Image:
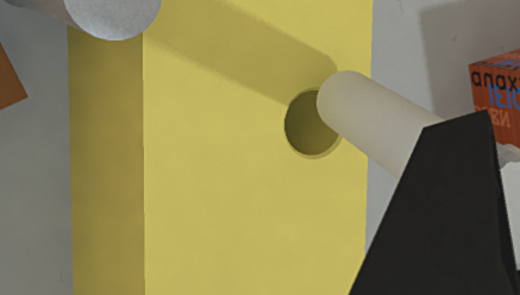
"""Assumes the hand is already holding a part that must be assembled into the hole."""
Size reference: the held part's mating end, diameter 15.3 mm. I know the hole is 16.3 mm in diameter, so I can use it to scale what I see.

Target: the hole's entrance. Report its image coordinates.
(315, 123)
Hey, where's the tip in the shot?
(345, 100)
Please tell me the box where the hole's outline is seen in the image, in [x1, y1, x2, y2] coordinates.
[286, 90, 343, 155]
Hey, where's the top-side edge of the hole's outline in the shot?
(322, 91)
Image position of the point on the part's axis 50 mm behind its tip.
(419, 149)
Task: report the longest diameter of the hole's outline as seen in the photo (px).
66 px
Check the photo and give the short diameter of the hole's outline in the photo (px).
57 px
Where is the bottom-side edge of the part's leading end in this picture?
(338, 126)
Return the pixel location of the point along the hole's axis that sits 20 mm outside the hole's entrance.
(359, 134)
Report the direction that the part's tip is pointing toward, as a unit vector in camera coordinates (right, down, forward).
[-0.41, -0.27, 0.87]
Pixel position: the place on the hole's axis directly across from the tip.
(325, 126)
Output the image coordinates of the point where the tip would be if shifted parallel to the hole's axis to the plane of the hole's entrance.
(334, 98)
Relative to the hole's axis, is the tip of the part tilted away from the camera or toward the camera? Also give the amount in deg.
away, 13°
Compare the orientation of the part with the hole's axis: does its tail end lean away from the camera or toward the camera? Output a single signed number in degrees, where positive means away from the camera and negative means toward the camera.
-13
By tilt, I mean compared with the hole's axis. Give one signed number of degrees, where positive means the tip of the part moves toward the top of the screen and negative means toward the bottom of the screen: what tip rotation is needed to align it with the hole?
-8
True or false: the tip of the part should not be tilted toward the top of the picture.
True
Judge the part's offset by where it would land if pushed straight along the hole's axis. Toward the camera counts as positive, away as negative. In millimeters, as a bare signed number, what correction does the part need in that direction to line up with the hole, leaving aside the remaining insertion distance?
4.0
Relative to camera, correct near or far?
Near
